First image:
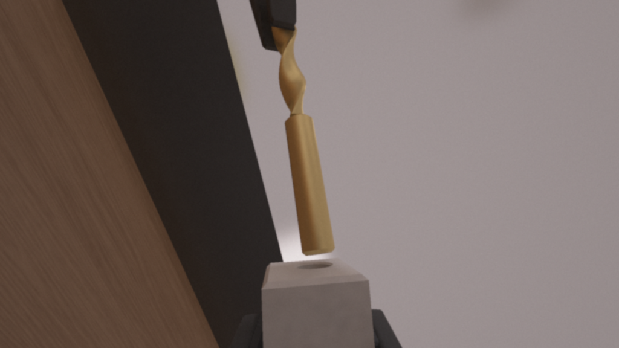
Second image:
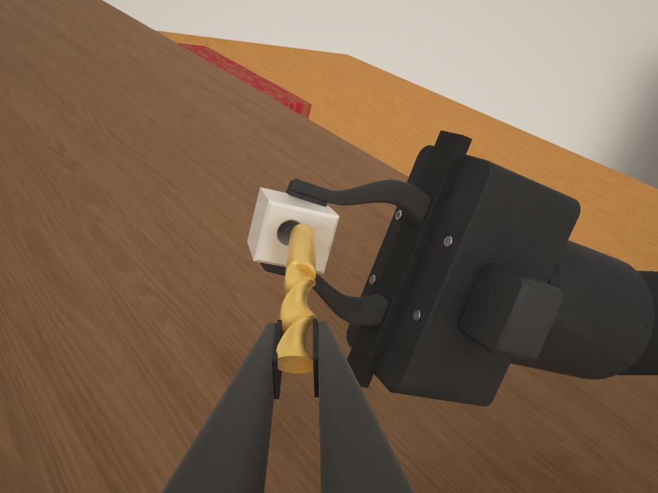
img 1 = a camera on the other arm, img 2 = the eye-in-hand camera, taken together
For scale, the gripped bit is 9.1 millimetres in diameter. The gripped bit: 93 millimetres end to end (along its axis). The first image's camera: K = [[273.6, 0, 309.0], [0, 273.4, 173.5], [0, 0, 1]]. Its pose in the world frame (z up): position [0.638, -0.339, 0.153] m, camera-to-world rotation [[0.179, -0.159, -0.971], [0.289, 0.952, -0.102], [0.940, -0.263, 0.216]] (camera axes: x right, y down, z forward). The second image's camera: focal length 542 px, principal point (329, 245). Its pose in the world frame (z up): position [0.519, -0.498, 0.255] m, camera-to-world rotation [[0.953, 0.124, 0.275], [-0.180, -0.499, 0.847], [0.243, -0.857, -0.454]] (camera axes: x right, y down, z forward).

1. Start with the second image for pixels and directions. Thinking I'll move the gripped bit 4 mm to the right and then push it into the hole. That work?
Not yet. That move goes the wrong way. Tilt the gripped bit's rear end 11.6 deg to the right, pivoting on its leading end. Shift the gripped bit 4 mm to the left. Then push it straight in.
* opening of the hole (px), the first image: (313, 265)
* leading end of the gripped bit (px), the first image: (319, 253)
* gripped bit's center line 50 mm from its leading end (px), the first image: (295, 97)
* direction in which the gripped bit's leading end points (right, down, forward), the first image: [0.15, 0.93, -0.33]
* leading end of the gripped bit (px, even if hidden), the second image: (302, 234)
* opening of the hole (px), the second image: (290, 233)
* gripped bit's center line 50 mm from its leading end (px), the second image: (299, 286)
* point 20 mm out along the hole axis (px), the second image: (300, 249)
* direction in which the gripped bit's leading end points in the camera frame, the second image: [-0.03, -0.31, 0.95]
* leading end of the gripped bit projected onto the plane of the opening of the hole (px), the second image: (300, 232)
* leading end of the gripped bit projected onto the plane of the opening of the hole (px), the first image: (319, 267)
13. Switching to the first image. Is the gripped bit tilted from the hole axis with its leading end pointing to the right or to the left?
right
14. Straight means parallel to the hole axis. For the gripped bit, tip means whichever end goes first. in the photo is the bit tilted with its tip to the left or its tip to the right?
right
